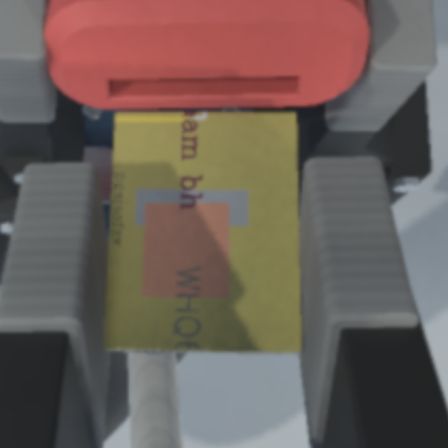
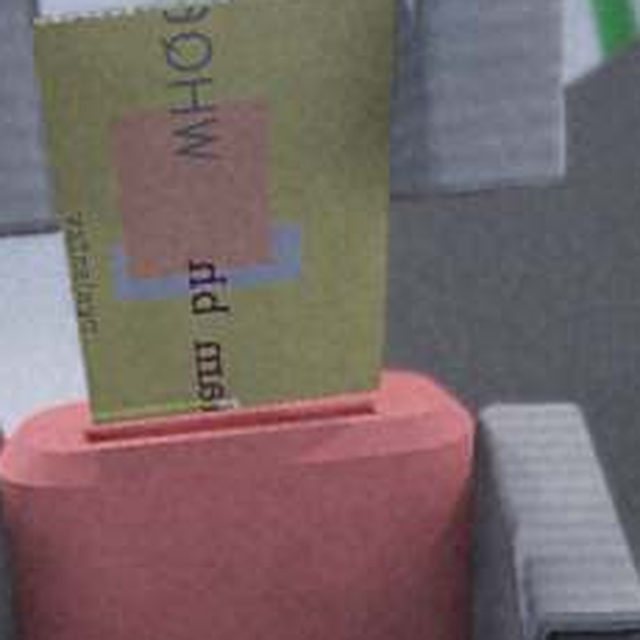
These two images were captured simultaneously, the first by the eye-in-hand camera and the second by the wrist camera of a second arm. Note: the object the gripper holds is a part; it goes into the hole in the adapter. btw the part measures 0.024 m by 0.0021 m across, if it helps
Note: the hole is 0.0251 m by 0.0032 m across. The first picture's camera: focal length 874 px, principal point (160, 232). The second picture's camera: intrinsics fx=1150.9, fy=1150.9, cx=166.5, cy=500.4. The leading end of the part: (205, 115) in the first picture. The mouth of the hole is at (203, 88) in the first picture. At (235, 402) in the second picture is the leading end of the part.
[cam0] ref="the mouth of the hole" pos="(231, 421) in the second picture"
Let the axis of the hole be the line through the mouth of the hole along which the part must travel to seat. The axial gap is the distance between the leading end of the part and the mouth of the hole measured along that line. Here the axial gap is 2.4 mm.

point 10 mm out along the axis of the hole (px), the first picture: (203, 144)
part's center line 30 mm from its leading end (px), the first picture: (202, 335)
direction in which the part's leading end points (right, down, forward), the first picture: [0.03, -0.95, 0.32]
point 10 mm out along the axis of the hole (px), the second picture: (223, 306)
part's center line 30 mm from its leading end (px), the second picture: (213, 31)
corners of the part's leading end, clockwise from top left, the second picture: (91, 413), (375, 378), (381, 392), (92, 427)
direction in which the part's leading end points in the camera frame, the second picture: [0.09, 0.77, 0.63]
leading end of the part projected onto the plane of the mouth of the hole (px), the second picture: (237, 430)
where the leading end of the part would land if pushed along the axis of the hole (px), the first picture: (205, 102)
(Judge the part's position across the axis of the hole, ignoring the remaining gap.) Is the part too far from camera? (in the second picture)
No
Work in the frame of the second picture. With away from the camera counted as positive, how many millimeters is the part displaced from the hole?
-3 mm
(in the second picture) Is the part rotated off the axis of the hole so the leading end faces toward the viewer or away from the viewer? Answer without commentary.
away
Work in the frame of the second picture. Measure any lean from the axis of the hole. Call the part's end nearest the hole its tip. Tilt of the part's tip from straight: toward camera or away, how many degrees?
Away, 17°
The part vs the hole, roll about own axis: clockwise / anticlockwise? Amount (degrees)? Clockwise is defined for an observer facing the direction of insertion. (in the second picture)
0°
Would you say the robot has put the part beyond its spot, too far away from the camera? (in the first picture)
Yes
